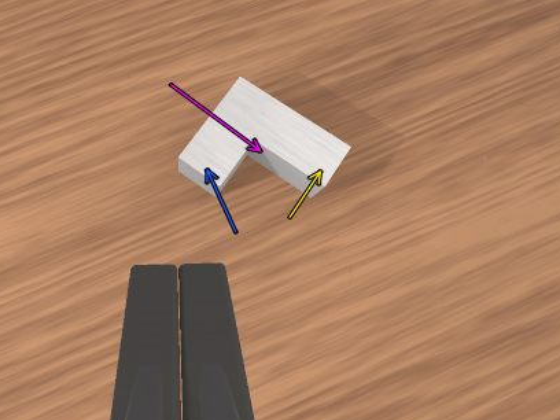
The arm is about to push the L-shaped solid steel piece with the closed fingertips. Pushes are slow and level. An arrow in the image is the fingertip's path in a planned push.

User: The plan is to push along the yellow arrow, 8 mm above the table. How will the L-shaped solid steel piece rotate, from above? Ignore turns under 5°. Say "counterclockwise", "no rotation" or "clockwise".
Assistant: counterclockwise
